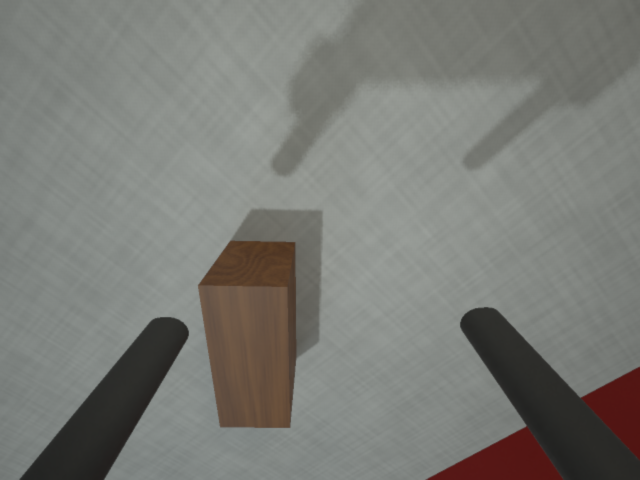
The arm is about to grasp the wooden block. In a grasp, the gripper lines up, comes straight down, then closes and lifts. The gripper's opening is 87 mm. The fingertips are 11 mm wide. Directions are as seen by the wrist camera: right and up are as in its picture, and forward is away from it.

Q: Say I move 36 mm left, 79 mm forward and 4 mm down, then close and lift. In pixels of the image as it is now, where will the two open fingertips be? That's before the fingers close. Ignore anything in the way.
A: (189, 294) and (335, 290)

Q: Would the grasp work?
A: Yes.
